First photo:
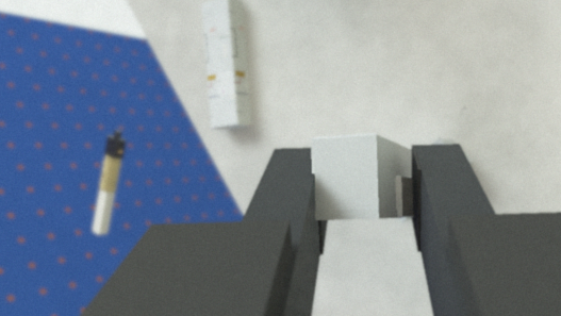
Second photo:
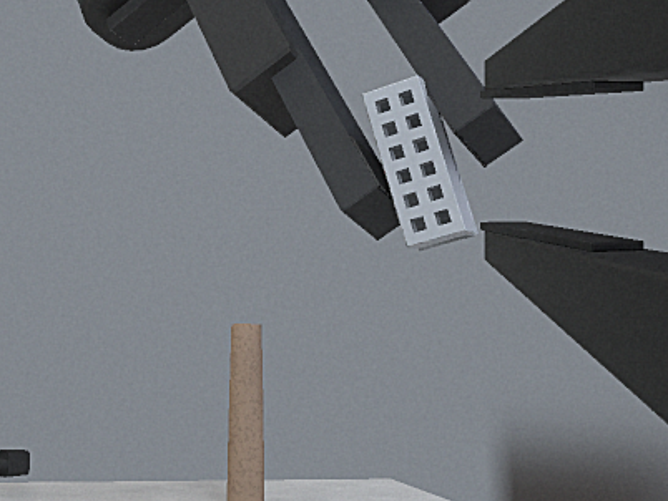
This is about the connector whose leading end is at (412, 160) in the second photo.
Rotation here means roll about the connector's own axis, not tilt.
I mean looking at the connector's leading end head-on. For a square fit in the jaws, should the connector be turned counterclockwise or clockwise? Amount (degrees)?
counterclockwise, 18°
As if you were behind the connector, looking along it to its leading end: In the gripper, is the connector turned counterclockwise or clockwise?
counterclockwise
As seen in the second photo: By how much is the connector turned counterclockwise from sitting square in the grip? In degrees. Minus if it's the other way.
-18
